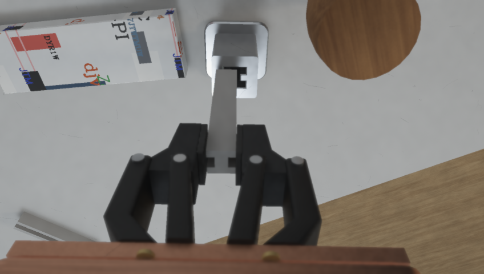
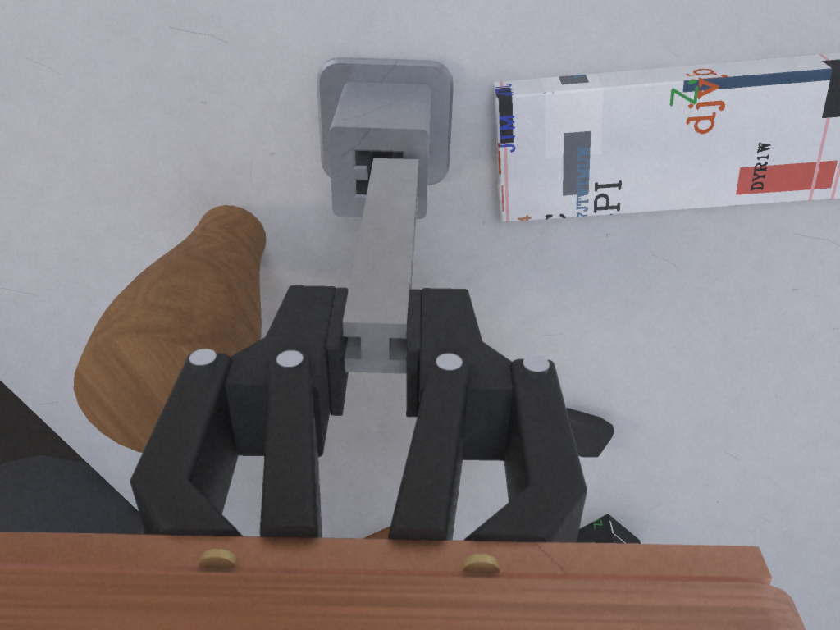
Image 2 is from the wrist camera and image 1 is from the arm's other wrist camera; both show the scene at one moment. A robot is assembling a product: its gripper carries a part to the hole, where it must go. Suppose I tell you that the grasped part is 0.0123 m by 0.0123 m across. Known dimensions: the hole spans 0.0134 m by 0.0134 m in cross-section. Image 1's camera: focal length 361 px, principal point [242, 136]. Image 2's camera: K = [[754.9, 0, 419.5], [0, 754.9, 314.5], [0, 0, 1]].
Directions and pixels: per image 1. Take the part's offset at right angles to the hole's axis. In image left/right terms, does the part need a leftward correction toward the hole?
No
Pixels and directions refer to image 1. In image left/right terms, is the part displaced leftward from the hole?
Yes
